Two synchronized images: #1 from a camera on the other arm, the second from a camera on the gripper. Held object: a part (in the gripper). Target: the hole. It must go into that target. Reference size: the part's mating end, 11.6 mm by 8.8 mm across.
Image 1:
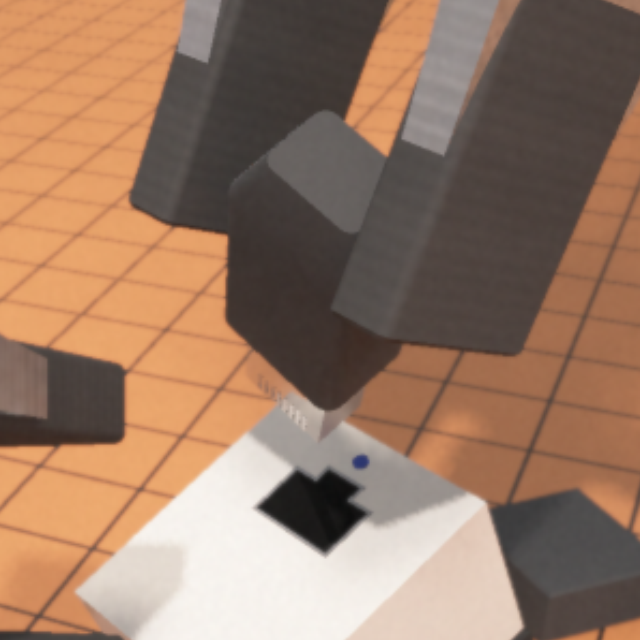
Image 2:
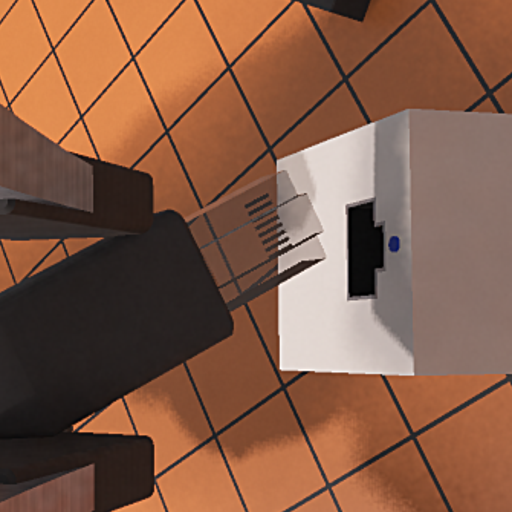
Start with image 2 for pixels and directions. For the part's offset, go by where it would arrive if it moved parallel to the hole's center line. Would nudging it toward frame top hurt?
Yes
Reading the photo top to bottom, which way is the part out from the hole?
Toward the top
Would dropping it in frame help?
Yes
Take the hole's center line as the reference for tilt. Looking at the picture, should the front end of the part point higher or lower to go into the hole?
lower
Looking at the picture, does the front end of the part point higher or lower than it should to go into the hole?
higher
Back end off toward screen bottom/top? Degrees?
Toward screen bottom, 27°
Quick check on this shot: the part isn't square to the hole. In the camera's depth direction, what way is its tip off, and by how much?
Away from the camera, 3°
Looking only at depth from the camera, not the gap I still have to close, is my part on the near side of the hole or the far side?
It's on the near side.
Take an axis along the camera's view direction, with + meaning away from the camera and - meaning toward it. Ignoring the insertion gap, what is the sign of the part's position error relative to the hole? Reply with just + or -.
-
